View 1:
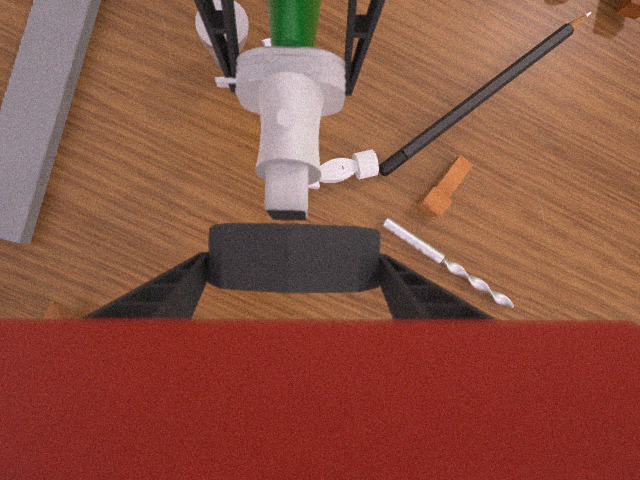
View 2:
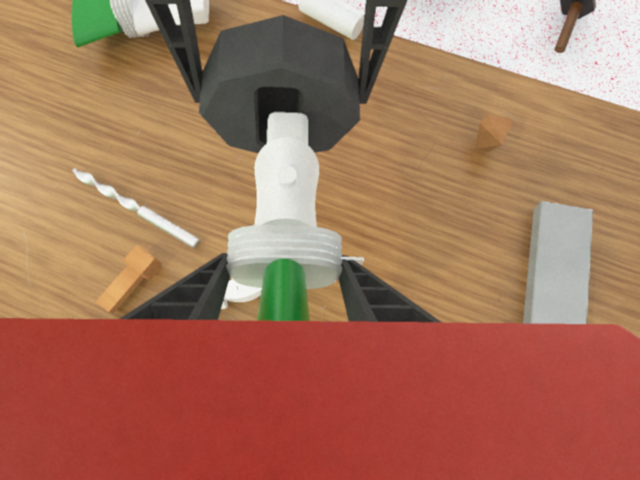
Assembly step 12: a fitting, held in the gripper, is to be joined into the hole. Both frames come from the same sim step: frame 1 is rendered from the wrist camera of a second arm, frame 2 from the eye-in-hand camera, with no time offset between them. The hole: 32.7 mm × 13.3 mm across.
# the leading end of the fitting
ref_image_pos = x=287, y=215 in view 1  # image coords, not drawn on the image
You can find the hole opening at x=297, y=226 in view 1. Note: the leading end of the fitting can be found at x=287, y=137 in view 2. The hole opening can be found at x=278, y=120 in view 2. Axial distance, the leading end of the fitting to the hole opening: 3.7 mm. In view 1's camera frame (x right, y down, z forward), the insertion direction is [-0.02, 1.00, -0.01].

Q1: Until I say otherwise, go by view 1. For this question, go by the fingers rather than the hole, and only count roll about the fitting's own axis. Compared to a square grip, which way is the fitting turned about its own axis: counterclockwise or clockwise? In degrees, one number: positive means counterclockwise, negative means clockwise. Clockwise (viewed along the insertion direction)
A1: 0

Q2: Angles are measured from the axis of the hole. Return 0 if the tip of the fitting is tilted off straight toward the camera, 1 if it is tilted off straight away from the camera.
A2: 0

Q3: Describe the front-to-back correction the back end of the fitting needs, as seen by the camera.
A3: Leaning toward the camera

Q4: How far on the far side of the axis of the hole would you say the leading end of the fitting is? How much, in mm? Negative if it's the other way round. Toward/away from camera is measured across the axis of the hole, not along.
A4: +4

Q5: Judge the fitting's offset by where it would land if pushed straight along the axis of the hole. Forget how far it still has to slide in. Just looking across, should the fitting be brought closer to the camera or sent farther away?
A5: closer

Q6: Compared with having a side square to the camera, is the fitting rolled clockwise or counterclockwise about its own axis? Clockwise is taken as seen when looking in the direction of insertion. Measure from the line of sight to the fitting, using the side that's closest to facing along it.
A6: clockwise
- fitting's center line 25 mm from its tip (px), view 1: x=290, y=138
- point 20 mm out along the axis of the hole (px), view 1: x=298, y=162
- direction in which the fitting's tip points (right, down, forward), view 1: [-0.03, 1.00, -0.06]
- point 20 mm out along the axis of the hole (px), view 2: x=276, y=174
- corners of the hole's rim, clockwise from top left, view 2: x=256, y=87, x=301, y=90, x=296, y=147, x=259, y=146
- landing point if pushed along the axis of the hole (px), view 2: x=288, y=128
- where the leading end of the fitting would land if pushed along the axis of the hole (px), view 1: x=287, y=227
